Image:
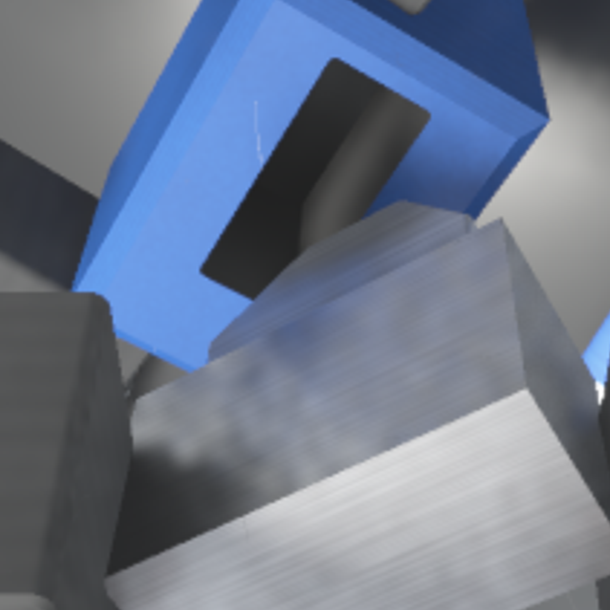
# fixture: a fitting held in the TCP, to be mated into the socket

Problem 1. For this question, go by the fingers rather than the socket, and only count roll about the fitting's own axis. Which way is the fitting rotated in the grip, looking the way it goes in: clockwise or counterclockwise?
counterclockwise

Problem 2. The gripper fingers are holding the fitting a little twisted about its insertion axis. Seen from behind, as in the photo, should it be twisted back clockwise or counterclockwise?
Clockwise

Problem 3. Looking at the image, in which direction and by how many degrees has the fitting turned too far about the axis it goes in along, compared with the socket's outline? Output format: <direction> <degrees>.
clockwise 28.4

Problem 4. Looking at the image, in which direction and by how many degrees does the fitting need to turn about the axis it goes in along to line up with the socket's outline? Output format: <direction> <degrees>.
counterclockwise 28.4

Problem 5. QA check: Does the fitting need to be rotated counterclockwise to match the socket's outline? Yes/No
Yes

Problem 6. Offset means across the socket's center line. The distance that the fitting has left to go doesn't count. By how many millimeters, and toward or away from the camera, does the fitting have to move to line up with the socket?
3 mm toward the camera.

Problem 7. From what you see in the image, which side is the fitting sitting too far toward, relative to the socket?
The right

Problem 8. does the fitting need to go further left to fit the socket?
yes
